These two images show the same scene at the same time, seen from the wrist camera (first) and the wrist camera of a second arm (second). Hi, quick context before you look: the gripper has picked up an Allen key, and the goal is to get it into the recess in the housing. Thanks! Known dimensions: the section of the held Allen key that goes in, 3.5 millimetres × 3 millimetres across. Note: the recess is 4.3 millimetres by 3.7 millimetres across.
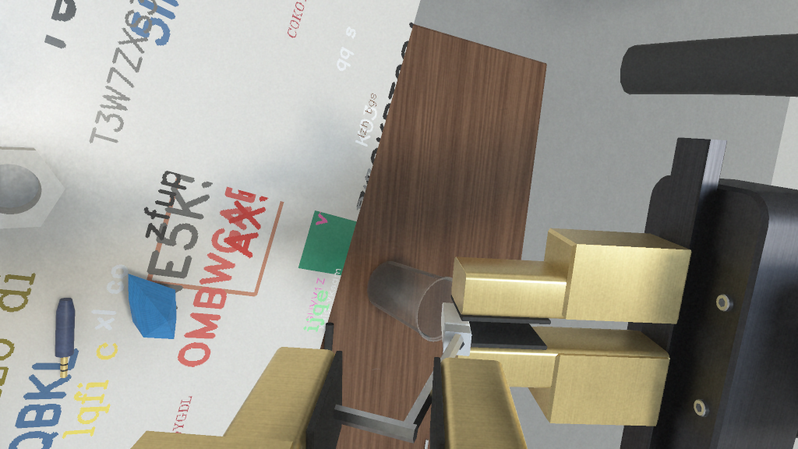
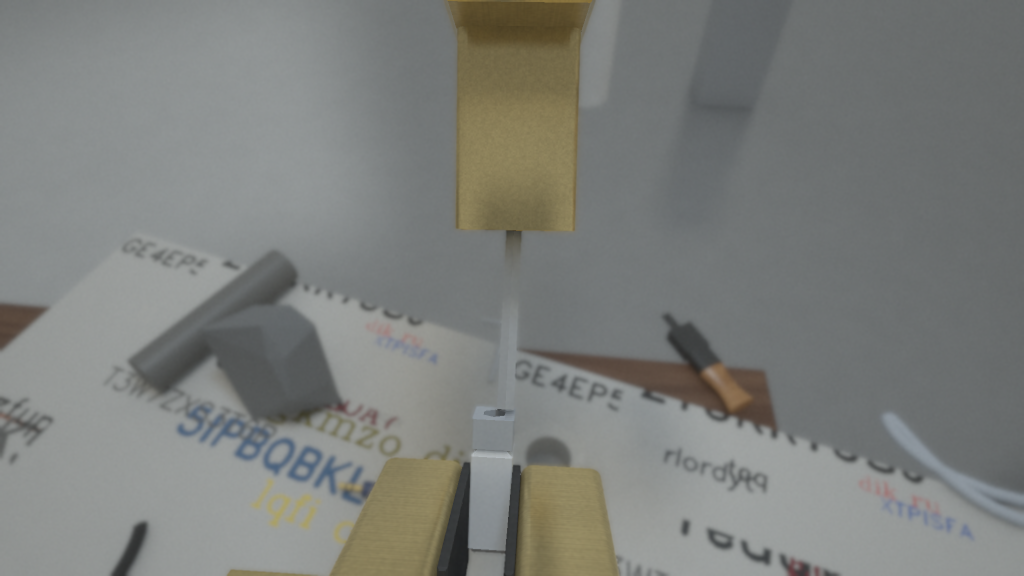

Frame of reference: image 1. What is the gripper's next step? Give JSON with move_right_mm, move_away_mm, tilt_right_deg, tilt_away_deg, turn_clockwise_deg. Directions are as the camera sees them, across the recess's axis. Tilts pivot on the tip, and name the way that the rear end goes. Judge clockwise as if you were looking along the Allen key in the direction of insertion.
{"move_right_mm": -0.4, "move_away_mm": 1.8, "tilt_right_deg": 16, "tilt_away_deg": 4, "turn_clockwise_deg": 2}
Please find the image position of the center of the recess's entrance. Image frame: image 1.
(457, 343)
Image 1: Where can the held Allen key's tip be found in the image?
(458, 338)
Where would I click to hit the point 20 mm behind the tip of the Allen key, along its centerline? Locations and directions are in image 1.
(440, 370)
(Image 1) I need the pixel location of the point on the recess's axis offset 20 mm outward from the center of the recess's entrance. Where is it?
(462, 379)
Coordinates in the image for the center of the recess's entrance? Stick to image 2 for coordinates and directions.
(494, 413)
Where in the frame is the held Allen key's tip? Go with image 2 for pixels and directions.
(505, 410)
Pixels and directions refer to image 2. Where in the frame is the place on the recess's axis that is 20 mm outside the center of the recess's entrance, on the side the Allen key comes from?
(498, 299)
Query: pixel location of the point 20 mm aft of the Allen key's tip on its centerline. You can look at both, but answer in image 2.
(510, 297)
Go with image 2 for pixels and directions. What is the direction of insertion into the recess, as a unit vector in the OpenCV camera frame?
[-0.04, 1.00, 0.09]
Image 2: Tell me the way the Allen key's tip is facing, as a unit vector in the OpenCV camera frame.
[-0.05, 0.98, -0.19]
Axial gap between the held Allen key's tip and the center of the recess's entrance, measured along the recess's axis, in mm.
1 mm
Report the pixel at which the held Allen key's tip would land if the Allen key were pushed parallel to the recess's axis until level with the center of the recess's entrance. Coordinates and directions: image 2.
(505, 413)
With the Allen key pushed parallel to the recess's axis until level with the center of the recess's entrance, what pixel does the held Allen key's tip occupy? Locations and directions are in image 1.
(457, 337)
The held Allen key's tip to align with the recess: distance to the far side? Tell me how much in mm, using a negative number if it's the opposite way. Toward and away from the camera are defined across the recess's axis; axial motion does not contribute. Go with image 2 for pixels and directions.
0
